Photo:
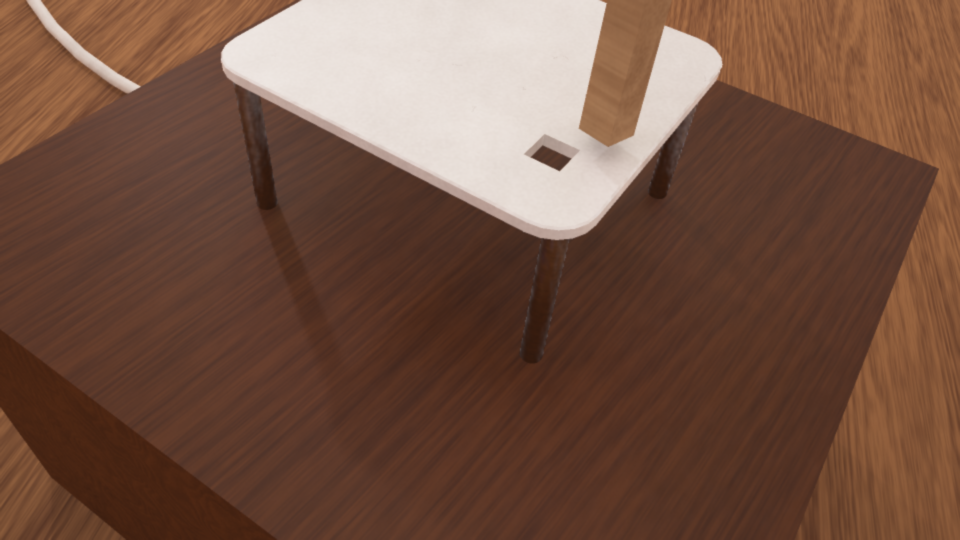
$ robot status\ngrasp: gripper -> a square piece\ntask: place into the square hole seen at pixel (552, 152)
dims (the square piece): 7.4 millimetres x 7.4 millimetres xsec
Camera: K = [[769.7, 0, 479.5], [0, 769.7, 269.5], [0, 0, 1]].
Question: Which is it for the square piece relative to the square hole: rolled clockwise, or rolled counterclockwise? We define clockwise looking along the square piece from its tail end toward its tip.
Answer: Clockwise
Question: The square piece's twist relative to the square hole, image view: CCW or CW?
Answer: CW
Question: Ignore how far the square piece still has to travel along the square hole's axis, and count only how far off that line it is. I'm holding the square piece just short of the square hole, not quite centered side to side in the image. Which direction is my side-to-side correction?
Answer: Leftward.
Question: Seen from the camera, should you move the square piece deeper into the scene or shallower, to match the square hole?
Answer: Shallower
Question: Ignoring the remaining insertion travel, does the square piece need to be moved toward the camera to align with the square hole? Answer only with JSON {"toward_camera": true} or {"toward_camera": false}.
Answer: {"toward_camera": true}
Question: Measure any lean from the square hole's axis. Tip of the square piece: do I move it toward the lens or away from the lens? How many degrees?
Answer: Away from the lens, 7°
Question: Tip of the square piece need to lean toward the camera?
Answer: No
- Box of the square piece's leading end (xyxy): [578, 117, 633, 147]
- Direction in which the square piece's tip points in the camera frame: [-0.11, 0.75, 0.66]
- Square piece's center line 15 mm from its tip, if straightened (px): (623, 62)
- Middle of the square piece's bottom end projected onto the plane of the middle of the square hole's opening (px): (602, 145)
